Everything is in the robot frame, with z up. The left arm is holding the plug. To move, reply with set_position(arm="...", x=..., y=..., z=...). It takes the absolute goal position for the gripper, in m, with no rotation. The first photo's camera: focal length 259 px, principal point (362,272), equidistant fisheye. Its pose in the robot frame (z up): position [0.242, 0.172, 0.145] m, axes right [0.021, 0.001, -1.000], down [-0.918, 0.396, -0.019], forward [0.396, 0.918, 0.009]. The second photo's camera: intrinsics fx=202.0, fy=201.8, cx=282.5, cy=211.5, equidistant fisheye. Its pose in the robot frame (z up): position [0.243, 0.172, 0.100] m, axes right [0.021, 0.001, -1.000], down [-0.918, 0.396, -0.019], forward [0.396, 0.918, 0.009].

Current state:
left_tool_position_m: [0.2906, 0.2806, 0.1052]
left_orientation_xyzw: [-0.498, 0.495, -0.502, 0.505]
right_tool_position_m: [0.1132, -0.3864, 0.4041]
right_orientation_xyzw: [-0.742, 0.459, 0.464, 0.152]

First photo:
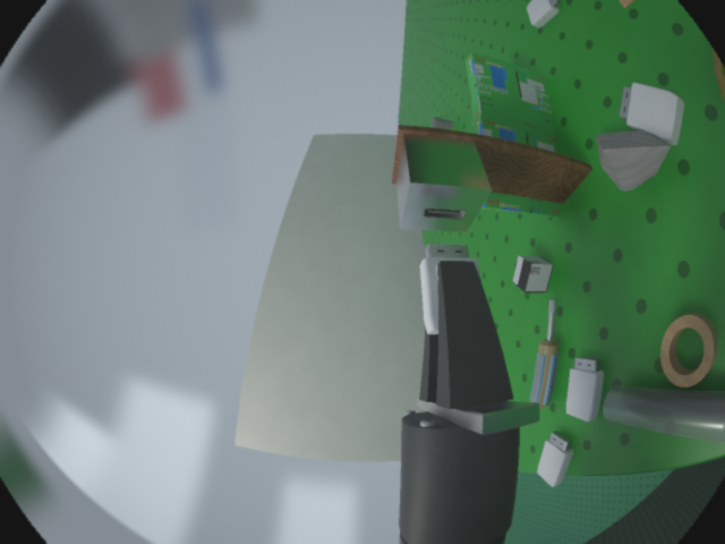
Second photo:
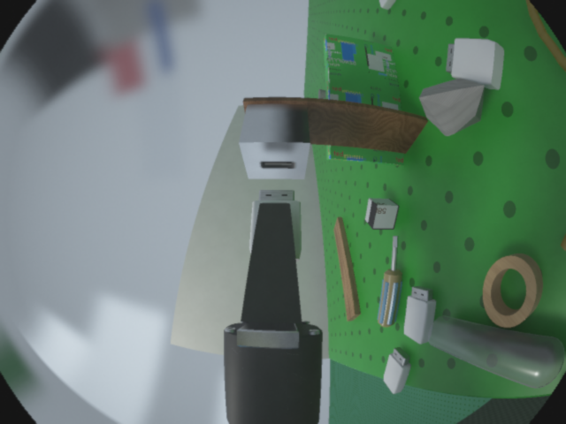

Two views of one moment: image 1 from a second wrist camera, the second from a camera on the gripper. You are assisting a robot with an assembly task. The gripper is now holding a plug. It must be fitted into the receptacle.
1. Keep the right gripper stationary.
set_position(arm="right", x=0.1132, y=-0.3864, z=0.4041)
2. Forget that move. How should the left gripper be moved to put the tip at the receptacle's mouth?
set_position(arm="left", x=0.3082, y=0.2762, z=0.1050)
